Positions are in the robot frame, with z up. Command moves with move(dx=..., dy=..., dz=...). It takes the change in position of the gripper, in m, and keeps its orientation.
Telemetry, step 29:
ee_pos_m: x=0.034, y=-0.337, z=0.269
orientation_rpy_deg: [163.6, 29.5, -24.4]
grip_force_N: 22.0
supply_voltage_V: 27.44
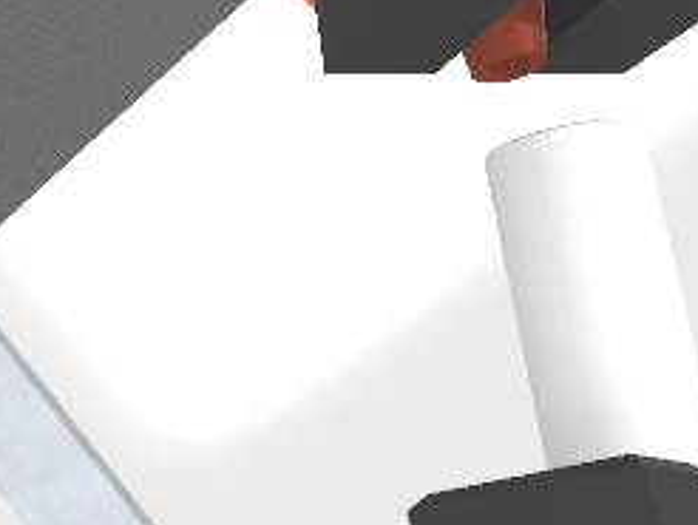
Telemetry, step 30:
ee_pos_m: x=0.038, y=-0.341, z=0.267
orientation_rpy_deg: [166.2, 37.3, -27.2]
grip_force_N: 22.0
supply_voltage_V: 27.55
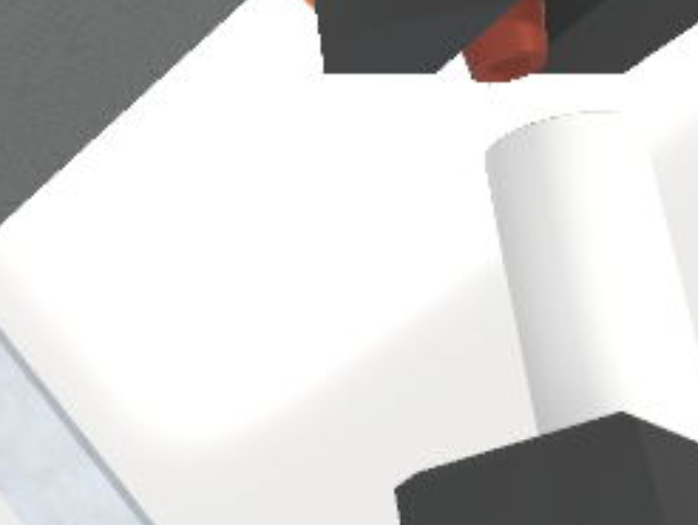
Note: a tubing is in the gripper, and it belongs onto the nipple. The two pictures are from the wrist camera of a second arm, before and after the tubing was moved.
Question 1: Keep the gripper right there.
move(dx=0.000, dy=0.000, dz=0.000)
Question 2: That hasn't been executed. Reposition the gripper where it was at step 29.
move(dx=-0.004, dy=0.004, dz=0.002)
